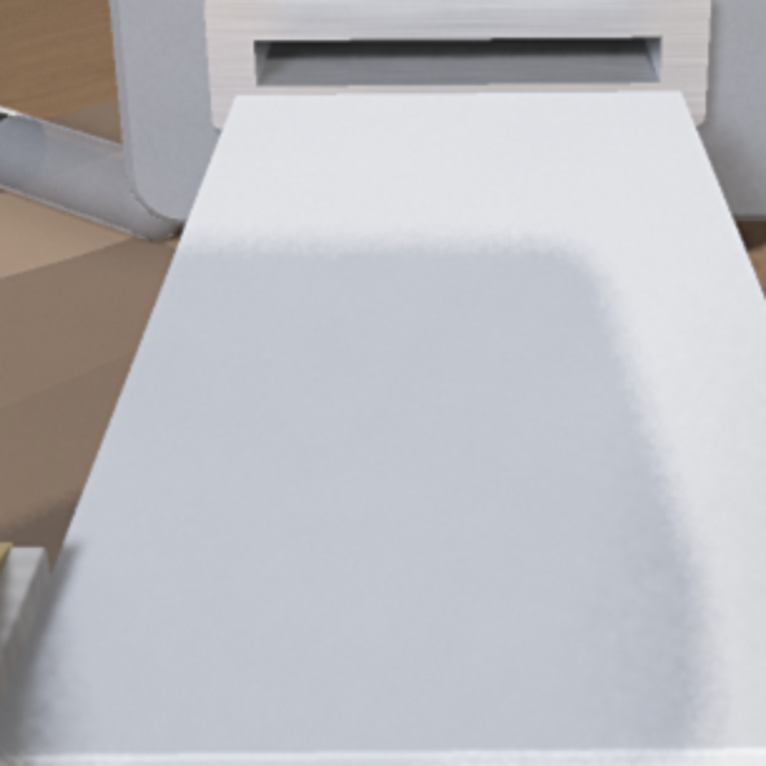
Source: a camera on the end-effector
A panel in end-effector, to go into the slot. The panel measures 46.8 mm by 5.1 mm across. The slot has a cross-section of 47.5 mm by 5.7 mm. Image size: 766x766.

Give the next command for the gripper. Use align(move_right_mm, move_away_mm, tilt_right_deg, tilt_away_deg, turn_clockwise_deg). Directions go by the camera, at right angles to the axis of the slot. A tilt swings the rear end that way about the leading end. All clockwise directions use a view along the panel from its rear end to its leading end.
align(0.0, 0.0, 0, 0, 0)
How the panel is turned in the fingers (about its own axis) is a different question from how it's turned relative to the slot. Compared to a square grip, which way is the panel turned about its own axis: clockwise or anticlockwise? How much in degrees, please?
0 degrees
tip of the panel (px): (458, 115)
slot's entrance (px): (458, 61)
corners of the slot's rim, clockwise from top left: (253, 40), (662, 36), (660, 83), (256, 86)
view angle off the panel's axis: 21 degrees
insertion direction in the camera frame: [0.00, -0.36, 0.93]
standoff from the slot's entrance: 18 mm
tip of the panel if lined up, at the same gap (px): (458, 115)
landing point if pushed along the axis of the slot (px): (458, 61)
